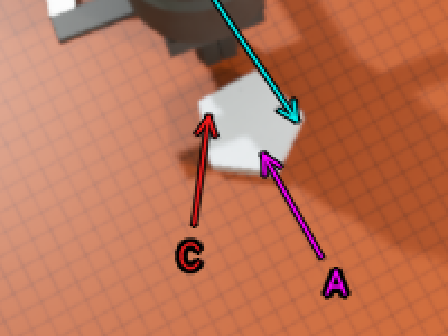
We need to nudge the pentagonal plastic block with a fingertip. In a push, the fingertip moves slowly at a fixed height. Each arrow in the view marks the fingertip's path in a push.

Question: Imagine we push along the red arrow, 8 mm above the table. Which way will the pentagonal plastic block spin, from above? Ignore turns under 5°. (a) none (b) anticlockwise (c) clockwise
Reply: c
